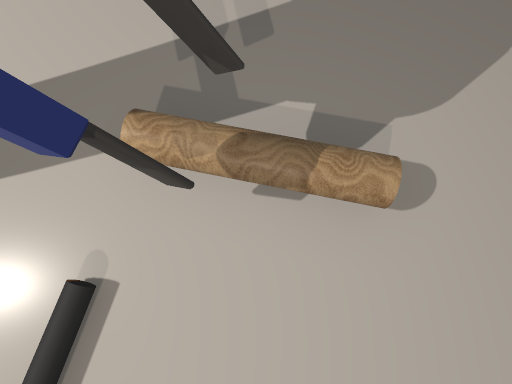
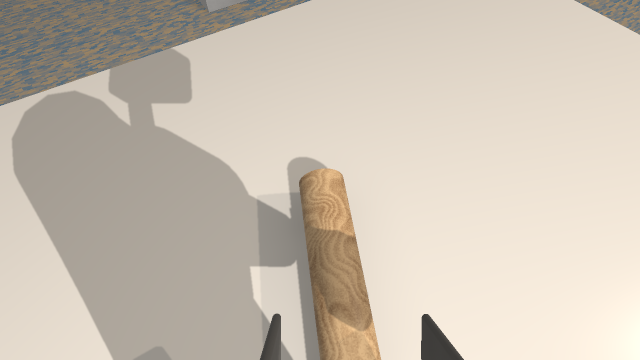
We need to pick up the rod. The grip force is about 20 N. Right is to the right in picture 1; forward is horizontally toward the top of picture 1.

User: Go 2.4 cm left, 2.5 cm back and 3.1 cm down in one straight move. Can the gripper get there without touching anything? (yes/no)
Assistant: no
